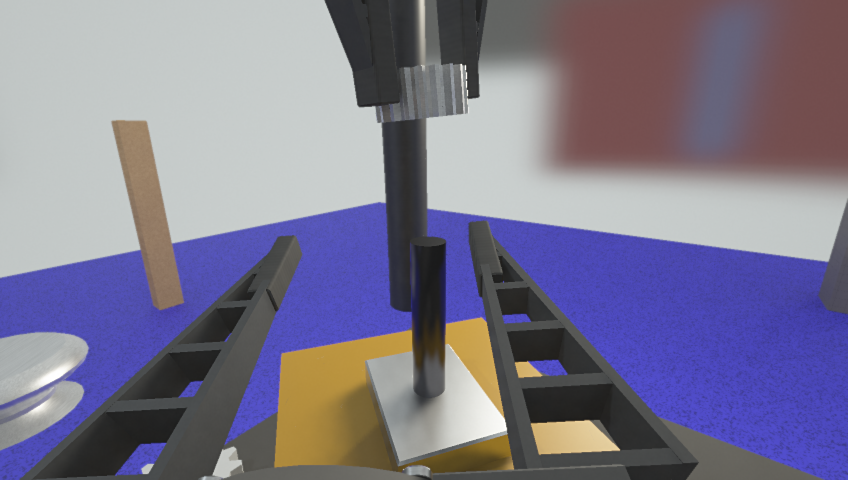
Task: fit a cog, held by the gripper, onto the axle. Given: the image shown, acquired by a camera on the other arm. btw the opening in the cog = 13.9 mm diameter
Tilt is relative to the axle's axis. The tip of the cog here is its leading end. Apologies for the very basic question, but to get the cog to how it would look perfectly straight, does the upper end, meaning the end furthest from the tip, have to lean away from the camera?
Yes

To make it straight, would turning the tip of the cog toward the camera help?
Yes

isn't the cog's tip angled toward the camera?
no

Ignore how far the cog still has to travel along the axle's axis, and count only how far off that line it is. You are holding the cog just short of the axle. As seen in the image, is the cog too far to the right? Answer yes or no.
No

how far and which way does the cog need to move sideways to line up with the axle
1.5 mm right

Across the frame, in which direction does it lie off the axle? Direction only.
left

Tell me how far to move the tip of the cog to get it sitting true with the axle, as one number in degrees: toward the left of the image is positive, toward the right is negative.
5°

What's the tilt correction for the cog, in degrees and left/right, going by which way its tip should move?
5° left

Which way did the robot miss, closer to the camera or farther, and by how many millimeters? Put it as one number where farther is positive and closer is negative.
-4.3 mm

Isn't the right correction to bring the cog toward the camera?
No
